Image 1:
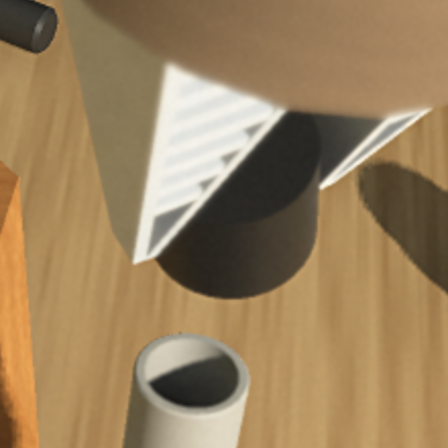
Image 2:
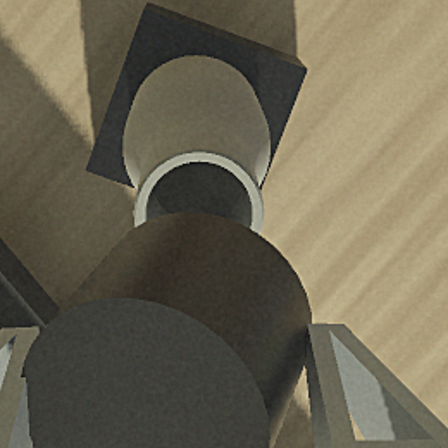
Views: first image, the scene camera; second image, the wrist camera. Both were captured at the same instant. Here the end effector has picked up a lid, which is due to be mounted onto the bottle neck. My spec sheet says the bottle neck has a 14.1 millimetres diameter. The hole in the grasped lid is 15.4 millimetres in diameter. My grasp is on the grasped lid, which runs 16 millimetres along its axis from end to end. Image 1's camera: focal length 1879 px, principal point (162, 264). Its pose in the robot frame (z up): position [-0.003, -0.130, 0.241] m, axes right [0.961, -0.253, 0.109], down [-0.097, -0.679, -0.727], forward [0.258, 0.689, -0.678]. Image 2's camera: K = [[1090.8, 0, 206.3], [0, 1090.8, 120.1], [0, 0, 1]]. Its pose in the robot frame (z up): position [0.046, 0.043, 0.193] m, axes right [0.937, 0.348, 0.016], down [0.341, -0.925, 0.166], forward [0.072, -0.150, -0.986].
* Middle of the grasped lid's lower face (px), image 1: (231, 225)
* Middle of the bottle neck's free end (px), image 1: (192, 373)
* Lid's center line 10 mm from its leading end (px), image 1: (230, 177)
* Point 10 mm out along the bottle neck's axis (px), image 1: (202, 314)
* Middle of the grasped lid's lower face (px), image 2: (203, 314)
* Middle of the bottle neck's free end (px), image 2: (199, 214)
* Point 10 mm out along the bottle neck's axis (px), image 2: (200, 239)
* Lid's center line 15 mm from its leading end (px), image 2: (144, 411)
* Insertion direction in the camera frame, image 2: [-0.02, -0.17, 0.99]
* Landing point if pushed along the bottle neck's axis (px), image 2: (200, 233)
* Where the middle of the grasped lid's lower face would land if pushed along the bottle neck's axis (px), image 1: (203, 384)
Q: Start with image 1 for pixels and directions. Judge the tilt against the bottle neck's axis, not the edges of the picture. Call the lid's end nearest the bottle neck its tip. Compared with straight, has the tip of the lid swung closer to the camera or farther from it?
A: farther
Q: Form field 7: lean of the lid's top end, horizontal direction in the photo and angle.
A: Left, 6°
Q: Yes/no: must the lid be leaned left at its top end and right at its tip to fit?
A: no
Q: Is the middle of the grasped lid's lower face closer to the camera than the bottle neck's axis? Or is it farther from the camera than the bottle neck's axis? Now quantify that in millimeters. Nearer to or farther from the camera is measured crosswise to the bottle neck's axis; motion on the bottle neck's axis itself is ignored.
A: Closer, 1 mm
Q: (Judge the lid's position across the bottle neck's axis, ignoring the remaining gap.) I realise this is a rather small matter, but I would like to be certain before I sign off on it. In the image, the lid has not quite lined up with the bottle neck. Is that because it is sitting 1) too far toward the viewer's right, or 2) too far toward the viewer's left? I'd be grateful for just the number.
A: 1
